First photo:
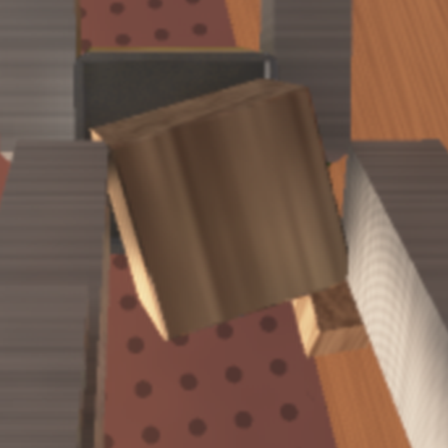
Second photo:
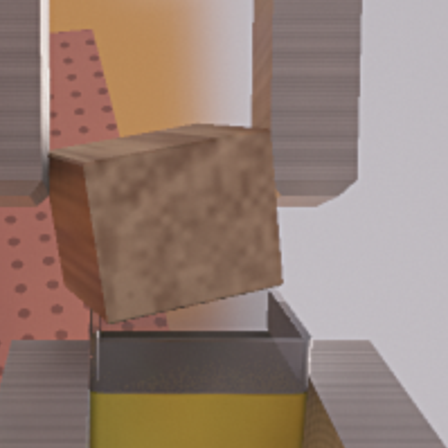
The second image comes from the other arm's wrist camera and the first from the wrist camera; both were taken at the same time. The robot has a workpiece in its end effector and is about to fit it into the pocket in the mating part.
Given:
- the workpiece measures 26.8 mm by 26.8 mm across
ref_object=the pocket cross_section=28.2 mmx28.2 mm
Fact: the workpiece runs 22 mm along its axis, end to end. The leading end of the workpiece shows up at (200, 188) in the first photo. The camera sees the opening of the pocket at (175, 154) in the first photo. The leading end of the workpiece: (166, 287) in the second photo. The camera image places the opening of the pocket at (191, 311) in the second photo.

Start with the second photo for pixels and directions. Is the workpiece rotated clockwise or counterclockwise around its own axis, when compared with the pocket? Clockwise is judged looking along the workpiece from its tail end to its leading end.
counterclockwise

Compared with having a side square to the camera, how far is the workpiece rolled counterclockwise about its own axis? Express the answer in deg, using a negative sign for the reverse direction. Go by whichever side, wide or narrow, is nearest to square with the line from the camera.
+18

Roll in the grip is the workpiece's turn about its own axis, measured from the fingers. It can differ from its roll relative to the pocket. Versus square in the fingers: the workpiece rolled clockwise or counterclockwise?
counterclockwise

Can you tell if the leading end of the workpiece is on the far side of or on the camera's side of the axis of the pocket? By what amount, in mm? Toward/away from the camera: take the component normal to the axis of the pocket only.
far side, 4.5 mm

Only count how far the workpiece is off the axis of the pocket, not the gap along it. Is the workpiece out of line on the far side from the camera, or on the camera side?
On the far side from the camera, 4.5 mm.

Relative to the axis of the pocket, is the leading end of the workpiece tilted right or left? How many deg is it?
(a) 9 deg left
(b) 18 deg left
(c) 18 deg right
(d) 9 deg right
d

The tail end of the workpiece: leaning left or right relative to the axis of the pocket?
left
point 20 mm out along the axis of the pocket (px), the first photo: (182, 174)
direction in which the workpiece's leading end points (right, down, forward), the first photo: [-0.16, -0.14, 0.98]
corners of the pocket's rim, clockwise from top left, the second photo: (99, 288), (268, 288), (303, 338), (98, 338)
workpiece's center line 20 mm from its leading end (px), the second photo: (149, 156)
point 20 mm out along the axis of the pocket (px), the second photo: (196, 176)
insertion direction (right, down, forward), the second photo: [0.00, 0.93, 0.36]
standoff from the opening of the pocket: 2.5 mm
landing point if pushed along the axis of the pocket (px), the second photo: (166, 303)
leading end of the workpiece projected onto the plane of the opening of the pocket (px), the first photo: (199, 185)
